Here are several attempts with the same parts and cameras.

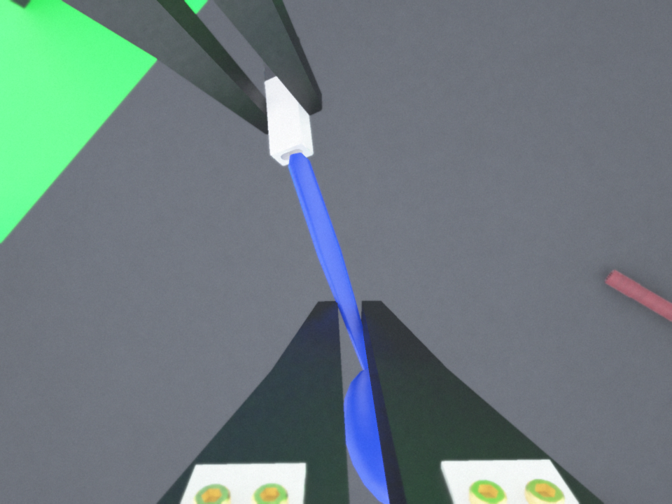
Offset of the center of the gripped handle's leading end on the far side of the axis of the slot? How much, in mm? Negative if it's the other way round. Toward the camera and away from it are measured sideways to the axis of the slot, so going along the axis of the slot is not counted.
-3.2
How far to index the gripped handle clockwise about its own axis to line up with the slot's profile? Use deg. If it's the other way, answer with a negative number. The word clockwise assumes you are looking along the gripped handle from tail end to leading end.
-31
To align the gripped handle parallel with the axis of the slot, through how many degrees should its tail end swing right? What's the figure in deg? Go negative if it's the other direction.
-11
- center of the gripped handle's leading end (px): (296, 155)
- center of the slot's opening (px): (292, 154)
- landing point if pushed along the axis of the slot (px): (295, 149)
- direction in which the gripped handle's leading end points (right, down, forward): [-0.31, -0.89, 0.34]
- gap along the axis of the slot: 2.5 mm

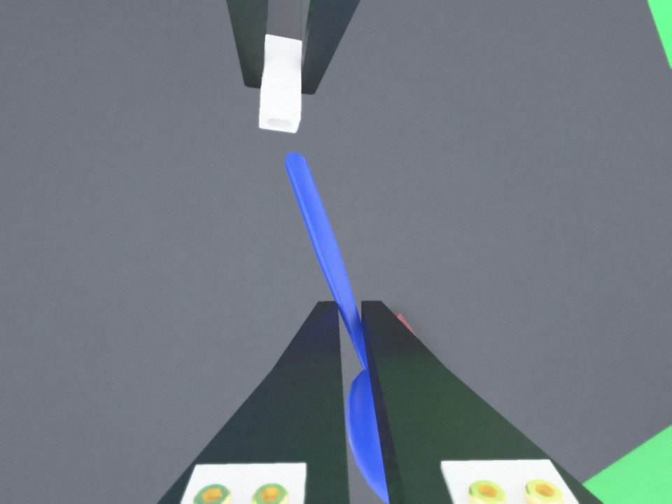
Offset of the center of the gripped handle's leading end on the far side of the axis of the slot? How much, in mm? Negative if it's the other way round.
5.9
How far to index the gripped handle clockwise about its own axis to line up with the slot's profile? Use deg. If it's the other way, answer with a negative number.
-2
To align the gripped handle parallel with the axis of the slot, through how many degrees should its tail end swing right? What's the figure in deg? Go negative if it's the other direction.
-18
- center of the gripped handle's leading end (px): (292, 155)
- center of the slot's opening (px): (279, 123)
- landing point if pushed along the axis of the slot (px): (293, 133)
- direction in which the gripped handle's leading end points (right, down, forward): [-0.32, -0.89, 0.33]
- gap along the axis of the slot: 9.6 mm

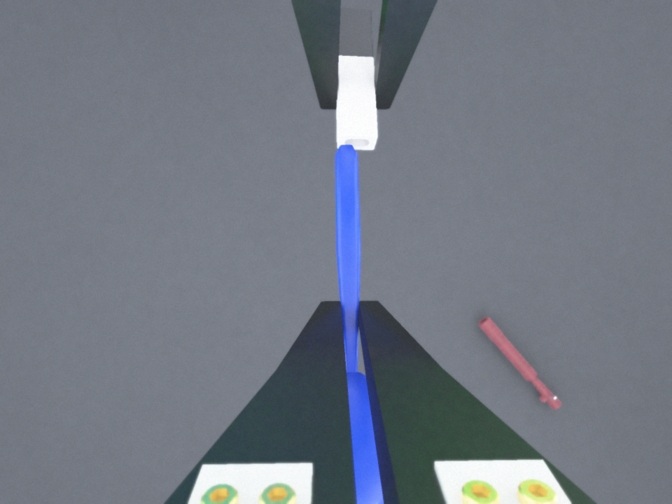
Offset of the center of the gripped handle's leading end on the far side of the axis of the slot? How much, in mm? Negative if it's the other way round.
1.9
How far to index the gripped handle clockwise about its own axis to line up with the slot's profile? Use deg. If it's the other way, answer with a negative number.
4
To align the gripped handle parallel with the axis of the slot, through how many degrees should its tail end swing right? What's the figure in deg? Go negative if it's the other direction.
0
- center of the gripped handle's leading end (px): (346, 146)
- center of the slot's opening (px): (357, 142)
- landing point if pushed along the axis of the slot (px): (346, 146)
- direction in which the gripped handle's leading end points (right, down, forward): [-0.01, -0.94, 0.34]
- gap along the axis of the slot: 0.1 mm

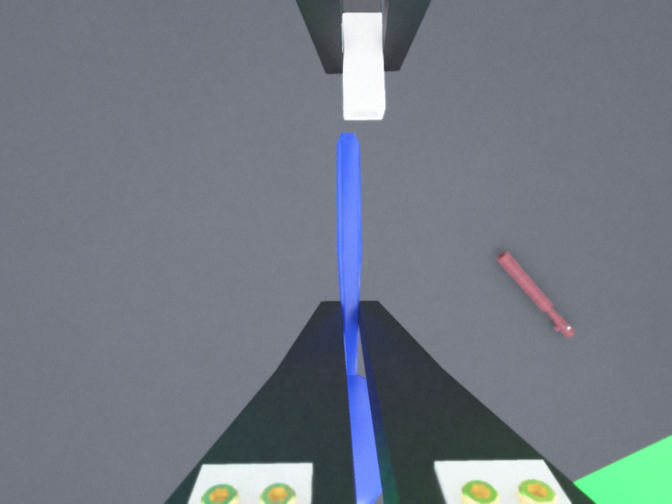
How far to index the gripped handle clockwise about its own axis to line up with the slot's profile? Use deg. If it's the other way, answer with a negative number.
-12
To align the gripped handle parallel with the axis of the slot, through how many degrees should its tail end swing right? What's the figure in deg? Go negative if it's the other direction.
1
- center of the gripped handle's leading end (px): (348, 134)
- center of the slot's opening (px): (364, 114)
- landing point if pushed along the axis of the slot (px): (347, 114)
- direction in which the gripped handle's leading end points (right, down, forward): [-0.01, -0.98, 0.18]
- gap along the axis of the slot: 7.4 mm

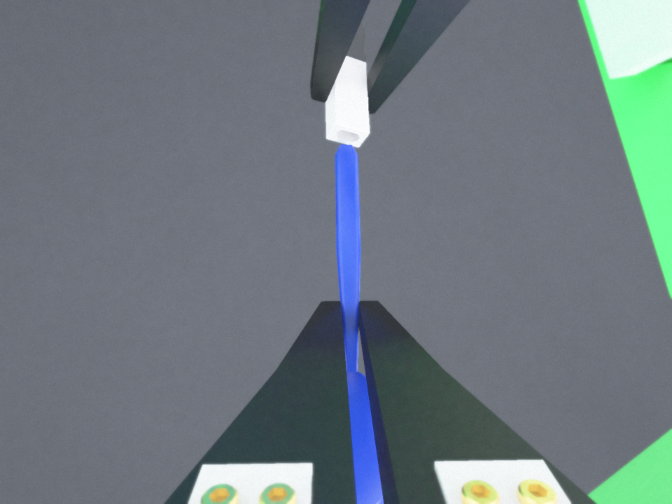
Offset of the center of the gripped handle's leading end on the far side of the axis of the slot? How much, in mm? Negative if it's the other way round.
1.6
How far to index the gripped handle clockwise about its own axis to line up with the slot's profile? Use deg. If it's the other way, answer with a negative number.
23
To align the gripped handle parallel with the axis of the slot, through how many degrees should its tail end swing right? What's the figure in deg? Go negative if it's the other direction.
0
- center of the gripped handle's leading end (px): (346, 146)
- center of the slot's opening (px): (347, 136)
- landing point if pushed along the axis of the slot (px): (346, 138)
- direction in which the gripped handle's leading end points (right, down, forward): [-0.01, -0.94, 0.34]
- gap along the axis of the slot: 3.5 mm

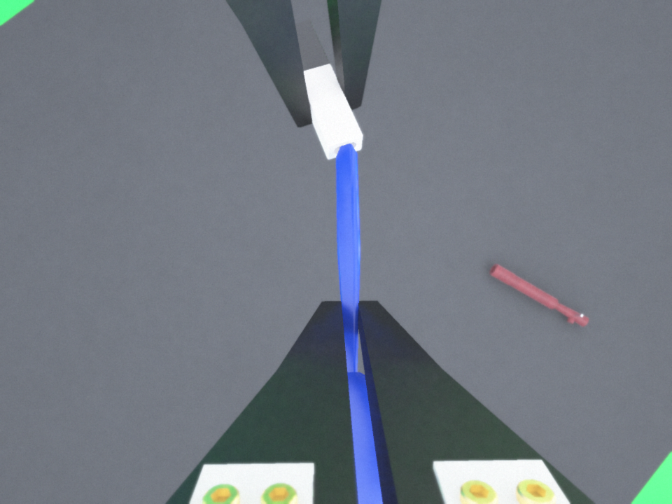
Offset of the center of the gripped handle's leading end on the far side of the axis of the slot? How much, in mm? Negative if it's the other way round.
-2.4
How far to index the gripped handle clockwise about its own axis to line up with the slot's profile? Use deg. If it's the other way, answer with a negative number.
28
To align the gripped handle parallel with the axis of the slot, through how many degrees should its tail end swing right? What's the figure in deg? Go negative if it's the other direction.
19
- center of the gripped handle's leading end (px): (346, 146)
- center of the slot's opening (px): (345, 148)
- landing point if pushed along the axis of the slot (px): (345, 144)
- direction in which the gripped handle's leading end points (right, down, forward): [-0.01, -0.94, 0.34]
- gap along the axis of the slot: 0.9 mm

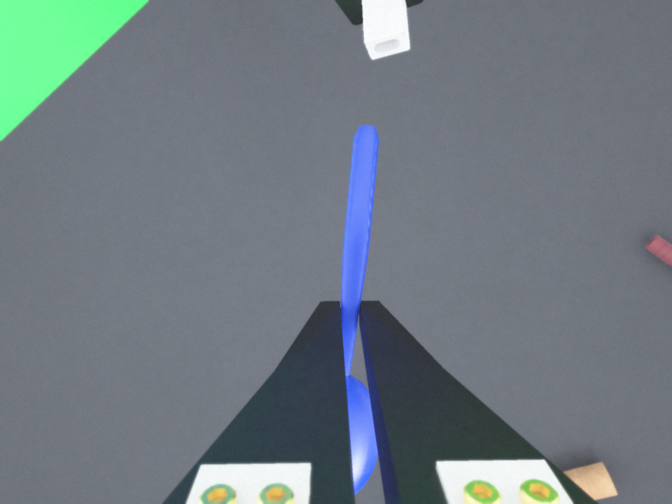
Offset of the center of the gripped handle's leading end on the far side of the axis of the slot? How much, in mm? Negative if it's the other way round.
2.0
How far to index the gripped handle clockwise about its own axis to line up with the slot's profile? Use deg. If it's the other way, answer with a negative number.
-18
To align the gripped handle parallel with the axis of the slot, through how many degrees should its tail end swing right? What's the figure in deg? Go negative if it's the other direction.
9
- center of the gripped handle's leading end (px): (367, 126)
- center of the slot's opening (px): (387, 46)
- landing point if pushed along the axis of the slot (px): (363, 52)
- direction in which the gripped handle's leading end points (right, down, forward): [0.10, -1.00, 0.03]
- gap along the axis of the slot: 30.3 mm

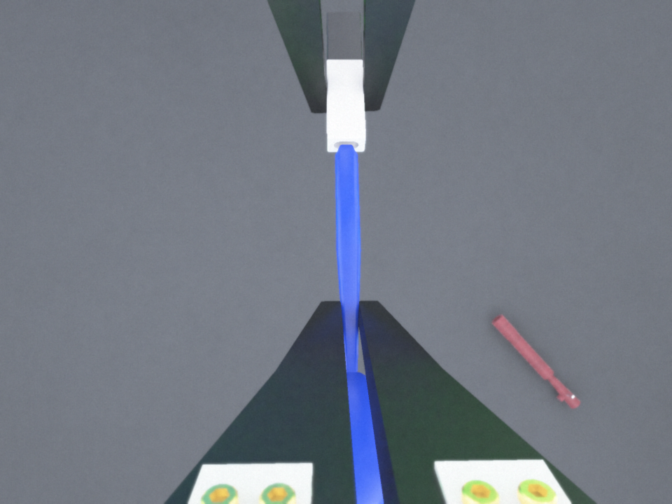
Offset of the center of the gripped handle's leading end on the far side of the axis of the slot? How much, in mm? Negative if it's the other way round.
0.0
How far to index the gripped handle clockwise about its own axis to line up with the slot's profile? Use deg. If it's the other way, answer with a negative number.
0
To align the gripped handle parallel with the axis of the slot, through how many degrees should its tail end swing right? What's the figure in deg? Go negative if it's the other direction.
0
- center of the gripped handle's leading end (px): (346, 146)
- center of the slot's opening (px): (346, 145)
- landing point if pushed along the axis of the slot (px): (346, 145)
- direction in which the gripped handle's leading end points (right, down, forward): [-0.01, -0.94, 0.34]
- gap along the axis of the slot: 0.5 mm
